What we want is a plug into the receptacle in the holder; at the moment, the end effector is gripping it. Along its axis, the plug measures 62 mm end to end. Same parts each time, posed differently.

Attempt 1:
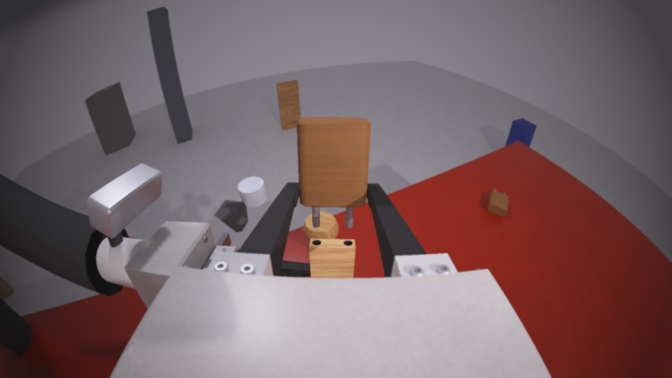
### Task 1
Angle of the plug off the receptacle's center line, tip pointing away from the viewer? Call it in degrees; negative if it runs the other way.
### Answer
0
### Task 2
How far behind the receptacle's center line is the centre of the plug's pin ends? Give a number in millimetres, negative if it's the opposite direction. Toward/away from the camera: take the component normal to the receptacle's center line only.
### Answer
0.0
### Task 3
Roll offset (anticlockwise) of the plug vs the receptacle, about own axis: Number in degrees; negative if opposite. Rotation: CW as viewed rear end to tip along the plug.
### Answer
0
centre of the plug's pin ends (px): x=332, y=226
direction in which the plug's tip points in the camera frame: [-0.02, 0.91, 0.41]
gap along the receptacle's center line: 11.8 mm

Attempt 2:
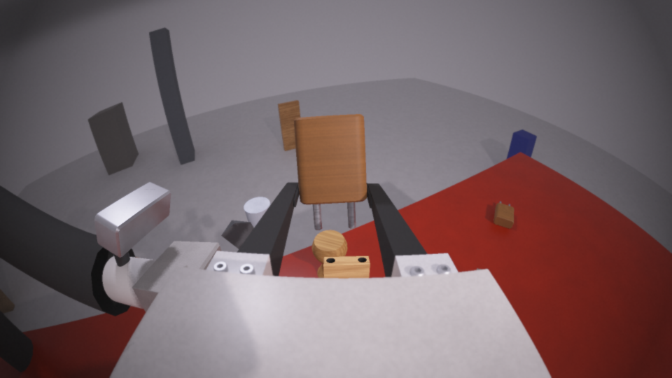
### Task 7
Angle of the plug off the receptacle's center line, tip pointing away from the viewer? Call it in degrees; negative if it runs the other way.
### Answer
-7
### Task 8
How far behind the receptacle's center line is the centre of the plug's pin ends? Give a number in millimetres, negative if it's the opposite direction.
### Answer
0.5
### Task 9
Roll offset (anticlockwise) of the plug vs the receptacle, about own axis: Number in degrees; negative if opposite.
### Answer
0
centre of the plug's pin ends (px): x=335, y=228
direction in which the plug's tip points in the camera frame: [0.05, 0.97, 0.23]
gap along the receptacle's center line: 21.8 mm

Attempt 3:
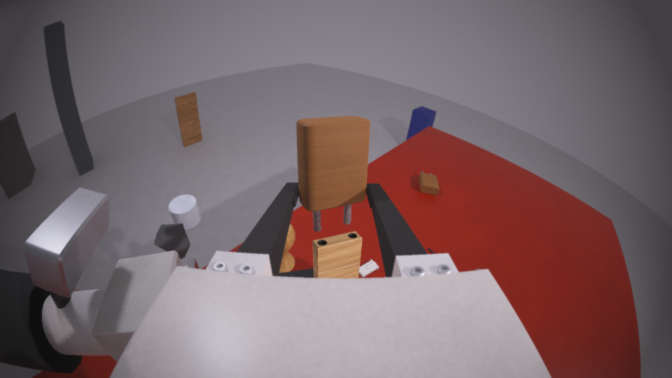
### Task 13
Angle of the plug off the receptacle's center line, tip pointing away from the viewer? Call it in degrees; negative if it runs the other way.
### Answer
2
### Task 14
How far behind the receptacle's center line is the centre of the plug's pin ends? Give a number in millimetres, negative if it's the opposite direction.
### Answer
6.2
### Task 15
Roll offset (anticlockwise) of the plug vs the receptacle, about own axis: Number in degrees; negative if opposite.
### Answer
1
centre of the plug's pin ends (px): x=332, y=226
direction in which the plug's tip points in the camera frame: [-0.02, 0.91, 0.41]
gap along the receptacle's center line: 4.6 mm

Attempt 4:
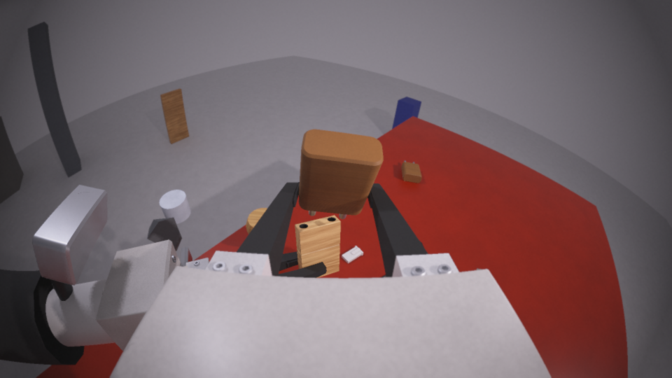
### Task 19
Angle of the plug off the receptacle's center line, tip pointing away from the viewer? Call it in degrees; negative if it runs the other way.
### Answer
30
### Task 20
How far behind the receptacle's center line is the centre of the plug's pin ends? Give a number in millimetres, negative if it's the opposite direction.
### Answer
2.5
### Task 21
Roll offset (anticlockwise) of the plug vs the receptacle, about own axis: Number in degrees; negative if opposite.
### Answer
-27
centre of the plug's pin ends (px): x=327, y=215
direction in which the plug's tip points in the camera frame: [-0.14, 0.57, 0.81]
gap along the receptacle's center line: 4.1 mm

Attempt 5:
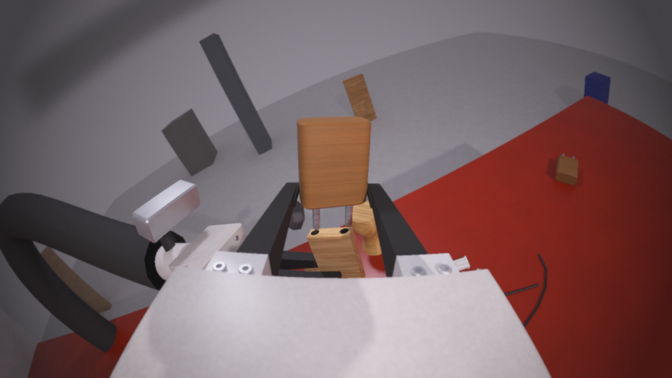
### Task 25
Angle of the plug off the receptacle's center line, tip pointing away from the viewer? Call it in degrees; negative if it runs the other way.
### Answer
3
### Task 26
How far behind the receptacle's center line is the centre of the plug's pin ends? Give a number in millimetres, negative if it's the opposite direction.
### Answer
-2.9
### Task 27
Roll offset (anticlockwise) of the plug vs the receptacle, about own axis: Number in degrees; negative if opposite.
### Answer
29
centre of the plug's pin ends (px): x=332, y=226
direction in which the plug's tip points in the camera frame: [-0.02, 0.91, 0.41]
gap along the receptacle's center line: 4.6 mm

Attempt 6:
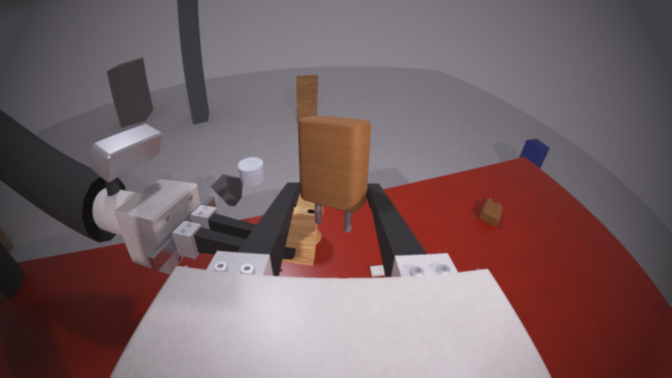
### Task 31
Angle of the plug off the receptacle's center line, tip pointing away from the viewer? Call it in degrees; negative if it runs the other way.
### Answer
-1
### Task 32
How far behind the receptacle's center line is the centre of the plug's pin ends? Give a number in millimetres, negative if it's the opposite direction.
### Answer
-19.5
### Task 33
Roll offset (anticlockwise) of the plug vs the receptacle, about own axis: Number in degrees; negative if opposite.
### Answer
-23
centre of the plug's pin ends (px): x=332, y=226
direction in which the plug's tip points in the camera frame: [-0.02, 0.91, 0.41]
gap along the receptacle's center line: 1.7 mm
